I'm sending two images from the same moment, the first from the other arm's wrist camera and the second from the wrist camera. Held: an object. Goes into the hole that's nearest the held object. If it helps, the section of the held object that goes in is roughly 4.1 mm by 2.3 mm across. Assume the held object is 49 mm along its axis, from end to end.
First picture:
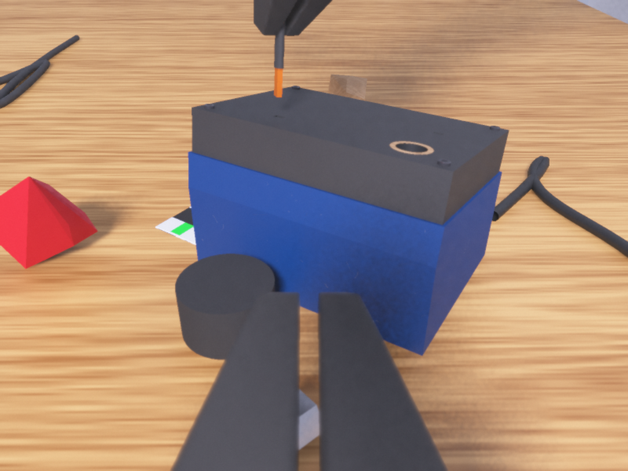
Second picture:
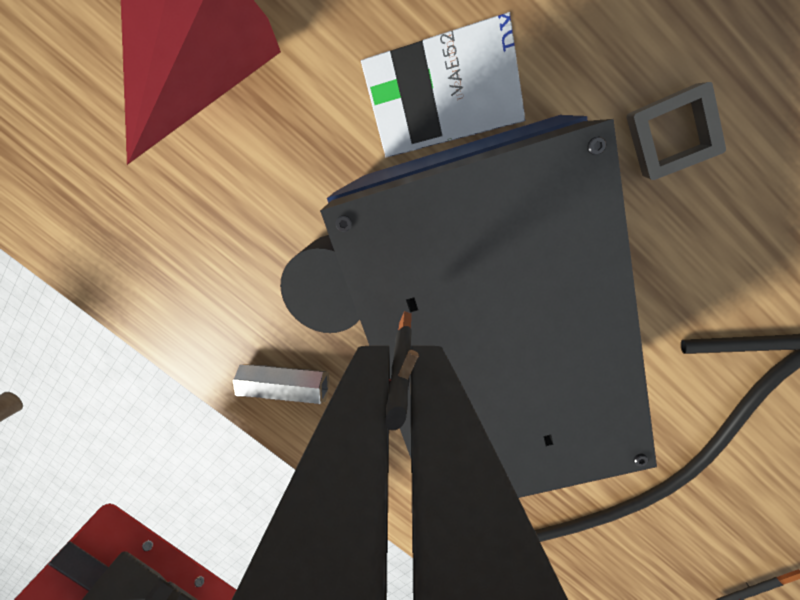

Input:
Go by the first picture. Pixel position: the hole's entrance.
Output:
(279, 116)
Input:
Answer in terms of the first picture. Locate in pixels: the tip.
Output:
(277, 96)
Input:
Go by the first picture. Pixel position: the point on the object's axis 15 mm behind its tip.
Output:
(279, 60)
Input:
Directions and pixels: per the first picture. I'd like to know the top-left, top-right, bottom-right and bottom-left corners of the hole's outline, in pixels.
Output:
(273, 116), (277, 115), (285, 117), (282, 118)
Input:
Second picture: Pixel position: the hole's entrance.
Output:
(412, 304)
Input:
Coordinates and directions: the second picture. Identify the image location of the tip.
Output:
(405, 318)
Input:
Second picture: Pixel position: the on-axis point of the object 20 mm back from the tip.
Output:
(402, 349)
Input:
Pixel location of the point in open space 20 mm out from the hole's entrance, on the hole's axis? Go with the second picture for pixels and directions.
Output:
(413, 331)
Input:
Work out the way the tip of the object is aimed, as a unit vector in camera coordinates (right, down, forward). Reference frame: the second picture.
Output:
[0.05, -0.35, 0.93]
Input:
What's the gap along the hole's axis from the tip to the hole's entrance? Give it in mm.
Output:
9.3 mm
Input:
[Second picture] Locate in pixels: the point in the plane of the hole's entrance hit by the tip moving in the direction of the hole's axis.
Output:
(405, 306)
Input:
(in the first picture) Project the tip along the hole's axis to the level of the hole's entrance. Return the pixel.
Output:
(276, 117)
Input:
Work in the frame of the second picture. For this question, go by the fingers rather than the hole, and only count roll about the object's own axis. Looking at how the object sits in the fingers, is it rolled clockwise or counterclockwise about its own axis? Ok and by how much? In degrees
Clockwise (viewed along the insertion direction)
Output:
20.8° clockwise
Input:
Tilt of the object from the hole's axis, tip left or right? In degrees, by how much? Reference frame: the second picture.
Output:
2.3° right
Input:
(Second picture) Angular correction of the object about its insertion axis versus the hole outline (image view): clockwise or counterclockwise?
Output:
counterclockwise
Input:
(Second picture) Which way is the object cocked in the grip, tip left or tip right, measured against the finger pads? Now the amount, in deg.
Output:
2.9° right
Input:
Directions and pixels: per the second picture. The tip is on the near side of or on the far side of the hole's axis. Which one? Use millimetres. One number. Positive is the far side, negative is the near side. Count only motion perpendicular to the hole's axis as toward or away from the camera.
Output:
0.4
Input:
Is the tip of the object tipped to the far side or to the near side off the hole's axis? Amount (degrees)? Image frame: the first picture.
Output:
1.6° to the far side
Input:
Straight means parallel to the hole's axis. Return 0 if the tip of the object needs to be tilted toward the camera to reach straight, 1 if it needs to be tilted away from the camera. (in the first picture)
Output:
0
